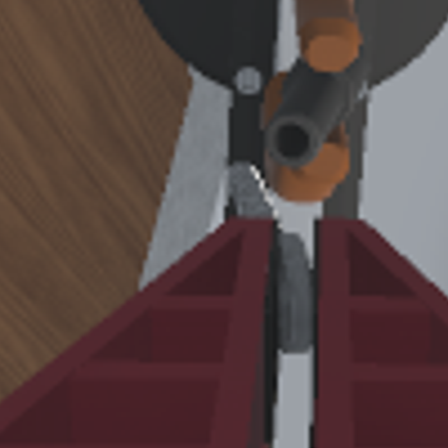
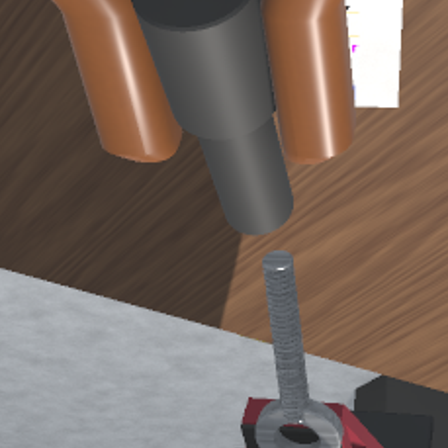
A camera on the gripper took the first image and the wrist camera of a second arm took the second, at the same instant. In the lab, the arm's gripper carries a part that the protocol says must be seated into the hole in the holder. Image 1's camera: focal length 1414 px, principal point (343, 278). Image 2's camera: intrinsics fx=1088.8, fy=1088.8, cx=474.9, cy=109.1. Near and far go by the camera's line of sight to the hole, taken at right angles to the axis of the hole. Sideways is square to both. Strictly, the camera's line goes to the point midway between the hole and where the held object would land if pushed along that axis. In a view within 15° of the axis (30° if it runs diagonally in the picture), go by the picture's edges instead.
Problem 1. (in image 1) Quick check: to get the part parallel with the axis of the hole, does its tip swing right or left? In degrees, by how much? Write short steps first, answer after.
Tip at (241, 176)
30 mm back along its center line: (288, 288)
If it were straight, that would be at (177, 280)
The difference has a component of 100.2 px right
At about 9.88 px/mm, that's 100.2 / 9.88 = 10.1 mm
Its tail end leans asin(10.1 / 30) = 20° that way, so its tip points left
Final answer: 20° right

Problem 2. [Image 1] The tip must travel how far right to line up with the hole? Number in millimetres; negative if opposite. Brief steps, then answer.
Tip at (241, 176), hole at (291, 141)
Gap along the axis ≈ 16.8 mm
Pushed straight in, it lands at (268, 131)
Its miss has a component of 24.3 px left
Scale that way ≈ 7.67 px/mm
Offset = 24.3 / 7.67 = 3.2 mm
Final answer: +3.2

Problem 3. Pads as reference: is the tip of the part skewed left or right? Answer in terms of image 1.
Left
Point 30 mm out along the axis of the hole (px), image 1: (242, 229)
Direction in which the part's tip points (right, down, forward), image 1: [-0.22, -0.44, 0.87]
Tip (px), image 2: (277, 258)
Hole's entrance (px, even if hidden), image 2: (259, 207)
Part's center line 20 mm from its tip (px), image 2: (291, 375)
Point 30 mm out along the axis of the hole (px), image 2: (295, 328)
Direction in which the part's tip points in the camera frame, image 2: [-0.01, -0.86, -0.51]
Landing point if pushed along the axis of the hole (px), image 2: (255, 184)

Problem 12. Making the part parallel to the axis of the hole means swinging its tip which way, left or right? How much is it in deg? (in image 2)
7° left

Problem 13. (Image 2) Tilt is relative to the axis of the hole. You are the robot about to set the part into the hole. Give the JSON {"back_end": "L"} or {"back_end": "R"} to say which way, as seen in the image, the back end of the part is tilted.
{"back_end": "L"}
